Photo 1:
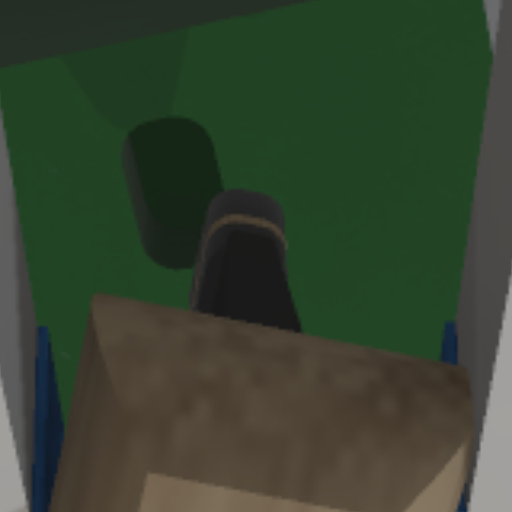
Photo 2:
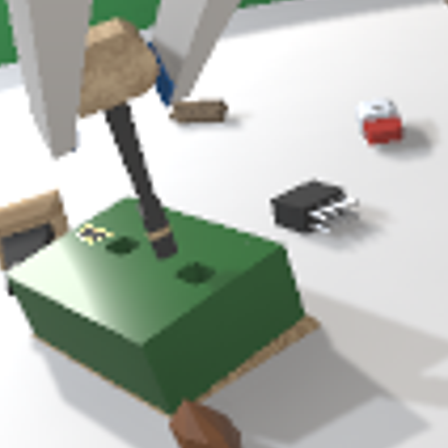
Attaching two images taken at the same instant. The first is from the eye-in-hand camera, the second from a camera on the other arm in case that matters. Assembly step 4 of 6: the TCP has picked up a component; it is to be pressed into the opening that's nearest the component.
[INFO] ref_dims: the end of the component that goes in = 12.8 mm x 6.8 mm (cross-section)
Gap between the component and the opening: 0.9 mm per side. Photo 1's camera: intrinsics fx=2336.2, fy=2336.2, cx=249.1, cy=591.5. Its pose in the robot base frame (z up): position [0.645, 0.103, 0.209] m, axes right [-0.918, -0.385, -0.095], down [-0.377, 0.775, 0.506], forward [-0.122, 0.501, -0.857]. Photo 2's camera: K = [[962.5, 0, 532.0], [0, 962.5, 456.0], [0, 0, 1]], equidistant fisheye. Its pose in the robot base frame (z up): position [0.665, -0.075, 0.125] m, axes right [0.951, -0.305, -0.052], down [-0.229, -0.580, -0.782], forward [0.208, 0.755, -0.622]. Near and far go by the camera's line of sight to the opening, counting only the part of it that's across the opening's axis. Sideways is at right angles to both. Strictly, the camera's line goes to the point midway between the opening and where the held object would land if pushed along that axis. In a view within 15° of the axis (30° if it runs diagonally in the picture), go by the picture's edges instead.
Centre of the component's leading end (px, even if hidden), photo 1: (236, 256)
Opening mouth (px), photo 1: (177, 194)
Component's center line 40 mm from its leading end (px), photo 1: (237, 454)
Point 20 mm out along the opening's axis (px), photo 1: (172, 275)
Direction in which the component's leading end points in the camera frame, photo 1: [-0.01, -0.49, 0.87]
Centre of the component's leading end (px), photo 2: (165, 249)
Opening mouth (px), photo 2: (195, 273)
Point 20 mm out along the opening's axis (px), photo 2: (174, 214)
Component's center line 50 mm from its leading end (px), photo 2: (109, 91)
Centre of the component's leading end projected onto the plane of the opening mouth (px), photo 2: (177, 280)
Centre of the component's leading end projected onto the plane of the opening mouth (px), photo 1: (236, 213)
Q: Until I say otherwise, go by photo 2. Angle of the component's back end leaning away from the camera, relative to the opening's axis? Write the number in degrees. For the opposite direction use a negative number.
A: 0
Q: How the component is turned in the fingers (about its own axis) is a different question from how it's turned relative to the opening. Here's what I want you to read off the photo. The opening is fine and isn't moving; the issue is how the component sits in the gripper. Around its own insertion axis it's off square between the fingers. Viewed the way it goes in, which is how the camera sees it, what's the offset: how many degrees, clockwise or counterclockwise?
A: 13 degrees clockwise
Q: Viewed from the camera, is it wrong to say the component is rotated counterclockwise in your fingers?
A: Yes
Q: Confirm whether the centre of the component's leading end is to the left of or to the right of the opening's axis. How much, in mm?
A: Left, 5.7 mm
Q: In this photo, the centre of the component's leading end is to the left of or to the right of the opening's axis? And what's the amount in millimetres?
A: Left, 5.7 mm
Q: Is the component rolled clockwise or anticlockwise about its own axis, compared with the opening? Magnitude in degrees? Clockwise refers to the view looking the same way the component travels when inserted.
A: Clockwise, 25 deg
